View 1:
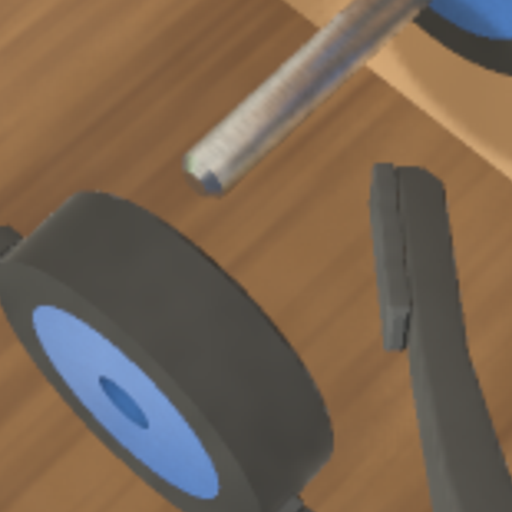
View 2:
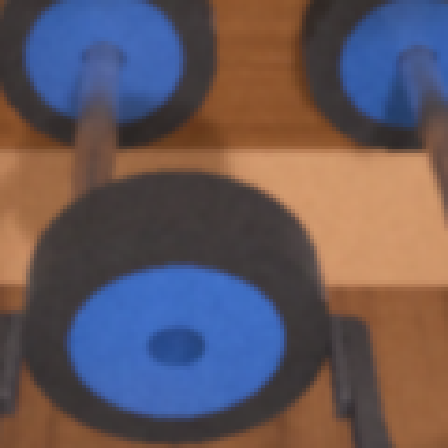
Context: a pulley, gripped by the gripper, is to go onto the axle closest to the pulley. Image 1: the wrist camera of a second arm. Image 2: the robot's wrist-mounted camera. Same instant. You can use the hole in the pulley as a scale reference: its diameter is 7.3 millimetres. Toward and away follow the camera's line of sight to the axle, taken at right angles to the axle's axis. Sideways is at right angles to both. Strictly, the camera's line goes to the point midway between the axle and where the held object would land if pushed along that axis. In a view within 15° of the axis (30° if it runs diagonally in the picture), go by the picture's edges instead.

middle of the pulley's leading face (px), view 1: (199, 325)
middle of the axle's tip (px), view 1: (194, 183)
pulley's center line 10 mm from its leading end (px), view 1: (135, 391)
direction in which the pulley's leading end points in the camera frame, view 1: [0.68, -0.61, 0.42]
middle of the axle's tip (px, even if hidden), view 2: (88, 223)
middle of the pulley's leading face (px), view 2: (174, 283)
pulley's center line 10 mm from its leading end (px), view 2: (176, 337)
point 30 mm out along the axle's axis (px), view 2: (75, 382)
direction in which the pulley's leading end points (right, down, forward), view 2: [-0.04, -0.62, 0.79]
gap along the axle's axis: 12 mm
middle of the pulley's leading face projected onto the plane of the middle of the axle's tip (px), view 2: (173, 227)
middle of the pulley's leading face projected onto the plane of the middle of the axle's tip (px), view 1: (273, 253)

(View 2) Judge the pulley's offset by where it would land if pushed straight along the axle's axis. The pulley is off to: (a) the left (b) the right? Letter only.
b

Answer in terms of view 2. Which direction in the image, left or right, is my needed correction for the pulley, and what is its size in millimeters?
Left, 12 mm

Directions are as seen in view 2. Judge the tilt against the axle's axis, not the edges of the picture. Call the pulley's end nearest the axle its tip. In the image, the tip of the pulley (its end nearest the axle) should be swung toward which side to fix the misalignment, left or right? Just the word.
right

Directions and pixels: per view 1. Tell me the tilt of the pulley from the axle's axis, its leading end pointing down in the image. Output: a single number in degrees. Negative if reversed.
-1
